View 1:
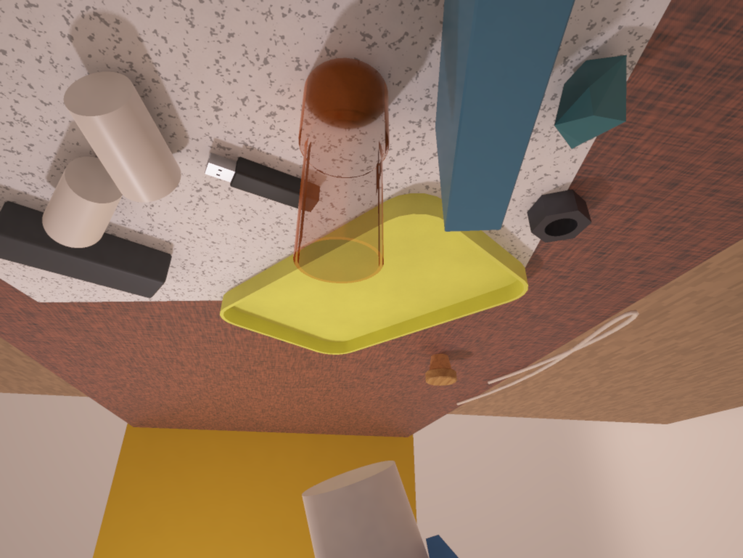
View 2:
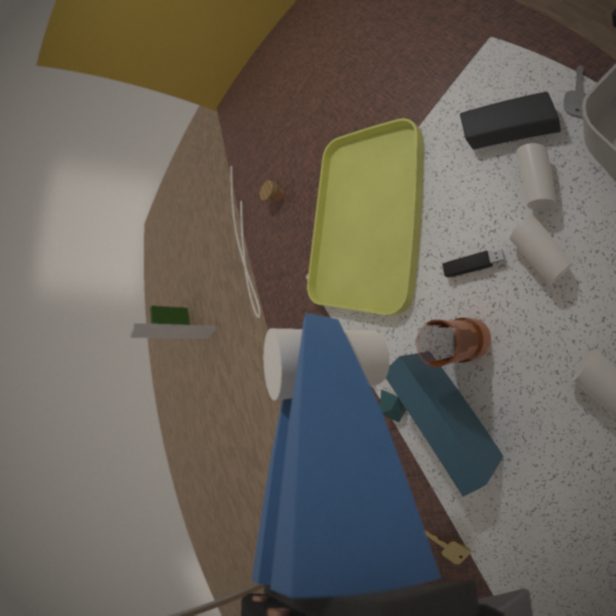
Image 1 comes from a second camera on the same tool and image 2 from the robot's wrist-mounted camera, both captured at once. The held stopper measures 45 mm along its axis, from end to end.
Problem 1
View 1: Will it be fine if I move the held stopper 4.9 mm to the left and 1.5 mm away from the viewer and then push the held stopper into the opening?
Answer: Not yet. Tilt the held stopper's rear end 19° to the left and 11° toward the viewer, pivoting on its tip. Then make that move, and push it straight in.
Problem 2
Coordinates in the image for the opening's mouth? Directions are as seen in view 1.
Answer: (338, 262)
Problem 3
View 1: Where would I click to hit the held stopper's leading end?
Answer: (349, 477)
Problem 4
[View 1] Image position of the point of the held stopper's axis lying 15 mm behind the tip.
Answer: (367, 543)
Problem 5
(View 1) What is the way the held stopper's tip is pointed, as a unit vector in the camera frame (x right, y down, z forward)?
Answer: [-0.30, -0.92, 0.26]
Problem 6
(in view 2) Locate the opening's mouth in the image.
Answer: (436, 343)
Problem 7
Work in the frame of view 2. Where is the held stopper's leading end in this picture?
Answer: (373, 358)
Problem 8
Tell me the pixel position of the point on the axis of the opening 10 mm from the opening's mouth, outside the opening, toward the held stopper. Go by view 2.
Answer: (429, 344)
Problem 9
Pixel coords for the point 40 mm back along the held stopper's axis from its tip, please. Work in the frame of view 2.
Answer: (284, 363)
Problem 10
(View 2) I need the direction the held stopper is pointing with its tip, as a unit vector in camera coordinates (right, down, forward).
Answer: [0.93, 0.01, 0.36]
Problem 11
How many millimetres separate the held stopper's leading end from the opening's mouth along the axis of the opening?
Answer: 61.8 mm
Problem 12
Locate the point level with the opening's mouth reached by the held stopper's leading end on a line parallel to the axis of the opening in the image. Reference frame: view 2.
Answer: (431, 349)
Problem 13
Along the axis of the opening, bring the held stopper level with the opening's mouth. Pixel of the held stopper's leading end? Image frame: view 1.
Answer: (354, 260)
